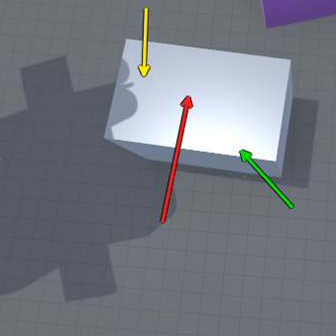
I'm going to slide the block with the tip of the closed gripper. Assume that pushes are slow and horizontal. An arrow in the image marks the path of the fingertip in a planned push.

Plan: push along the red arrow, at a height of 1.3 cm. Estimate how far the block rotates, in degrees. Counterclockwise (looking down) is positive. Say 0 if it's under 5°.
-48
